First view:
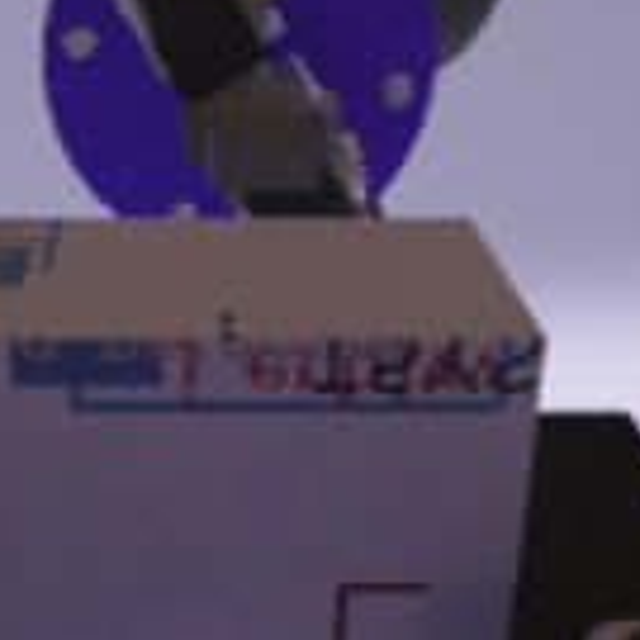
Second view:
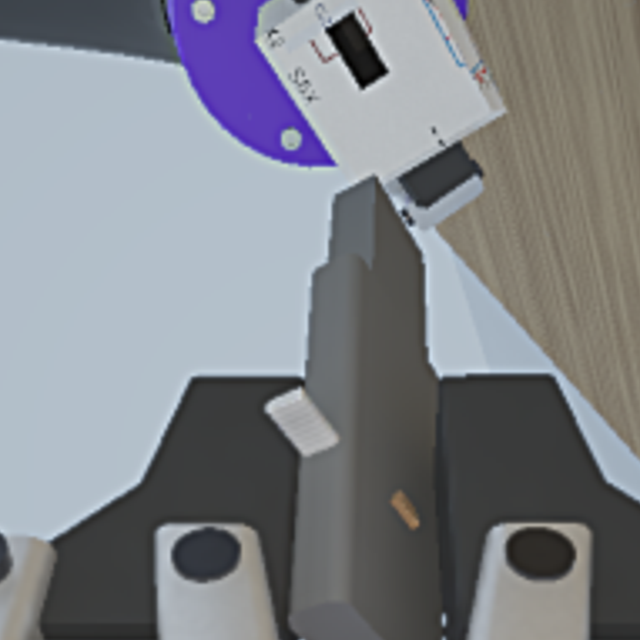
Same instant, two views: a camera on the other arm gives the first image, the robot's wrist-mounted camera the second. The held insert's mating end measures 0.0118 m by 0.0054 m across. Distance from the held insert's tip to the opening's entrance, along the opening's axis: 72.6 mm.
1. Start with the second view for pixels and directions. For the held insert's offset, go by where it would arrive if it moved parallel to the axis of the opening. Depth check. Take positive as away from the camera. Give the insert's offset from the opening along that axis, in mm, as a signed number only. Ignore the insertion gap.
-4
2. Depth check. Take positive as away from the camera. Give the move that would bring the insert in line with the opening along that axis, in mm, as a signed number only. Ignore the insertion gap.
+4
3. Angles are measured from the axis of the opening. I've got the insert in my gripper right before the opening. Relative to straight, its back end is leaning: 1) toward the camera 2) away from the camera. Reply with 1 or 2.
2
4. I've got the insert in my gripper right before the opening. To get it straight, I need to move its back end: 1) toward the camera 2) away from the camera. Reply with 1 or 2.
1
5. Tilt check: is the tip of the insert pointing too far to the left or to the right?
right
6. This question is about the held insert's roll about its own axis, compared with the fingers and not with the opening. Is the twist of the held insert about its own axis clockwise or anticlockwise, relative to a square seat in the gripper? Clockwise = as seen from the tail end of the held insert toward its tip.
anticlockwise
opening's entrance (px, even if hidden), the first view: (280, 466)
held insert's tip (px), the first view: (266, 166)
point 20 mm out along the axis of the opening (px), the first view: (264, 355)
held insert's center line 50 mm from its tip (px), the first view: (241, 109)
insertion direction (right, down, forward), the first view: [0.00, 0.48, -0.88]
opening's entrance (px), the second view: (357, 51)
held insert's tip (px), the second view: (379, 223)
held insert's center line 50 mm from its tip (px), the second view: (372, 543)
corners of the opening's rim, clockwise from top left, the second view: (323, 29), (353, 9), (390, 73), (361, 91)
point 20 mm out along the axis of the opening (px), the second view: (362, 92)
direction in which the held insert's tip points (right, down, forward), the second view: [0.03, -0.69, 0.72]
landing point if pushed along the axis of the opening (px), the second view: (356, 29)
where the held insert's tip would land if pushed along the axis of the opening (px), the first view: (329, 443)
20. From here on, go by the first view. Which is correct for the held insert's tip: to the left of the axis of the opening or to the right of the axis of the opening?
right
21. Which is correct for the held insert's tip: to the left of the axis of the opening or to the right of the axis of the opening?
right
